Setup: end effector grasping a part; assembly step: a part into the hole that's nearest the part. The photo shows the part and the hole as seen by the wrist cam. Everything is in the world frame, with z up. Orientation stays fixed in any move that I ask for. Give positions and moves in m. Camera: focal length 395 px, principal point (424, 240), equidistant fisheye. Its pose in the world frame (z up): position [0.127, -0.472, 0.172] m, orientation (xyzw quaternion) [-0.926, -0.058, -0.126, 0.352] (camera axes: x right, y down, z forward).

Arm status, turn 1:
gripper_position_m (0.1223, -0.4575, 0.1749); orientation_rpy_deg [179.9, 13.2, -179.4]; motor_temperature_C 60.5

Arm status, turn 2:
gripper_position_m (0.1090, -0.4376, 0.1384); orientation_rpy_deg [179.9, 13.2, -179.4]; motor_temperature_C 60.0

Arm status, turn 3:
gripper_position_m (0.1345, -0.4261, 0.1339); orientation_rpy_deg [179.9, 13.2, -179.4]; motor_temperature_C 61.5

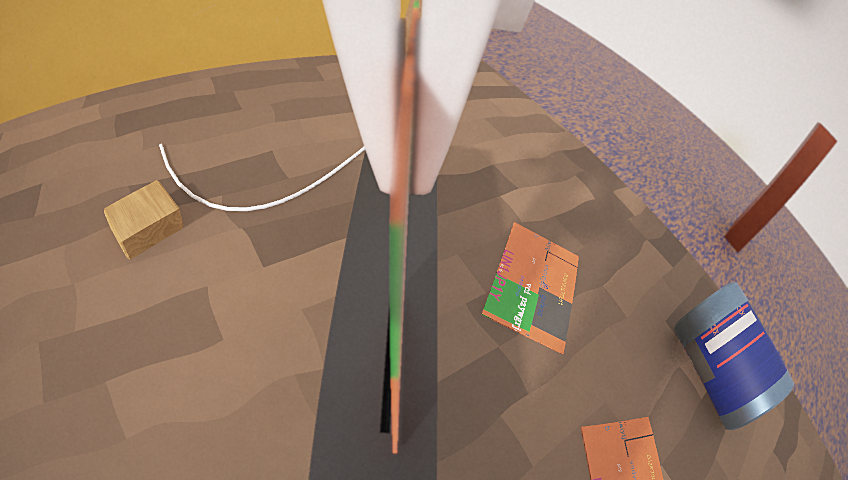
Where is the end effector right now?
(0.1345, -0.4261, 0.1339)
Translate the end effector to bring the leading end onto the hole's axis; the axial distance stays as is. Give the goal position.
(0.1318, -0.4192, 0.1333)
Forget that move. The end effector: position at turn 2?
(0.1090, -0.4376, 0.1384)
